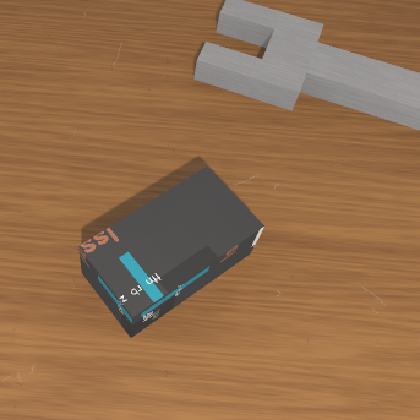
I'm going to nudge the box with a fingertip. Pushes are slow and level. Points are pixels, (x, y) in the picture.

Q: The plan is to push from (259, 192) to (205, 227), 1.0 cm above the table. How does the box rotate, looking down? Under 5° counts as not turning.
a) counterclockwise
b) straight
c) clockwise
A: b

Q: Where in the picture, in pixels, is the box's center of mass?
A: (169, 250)
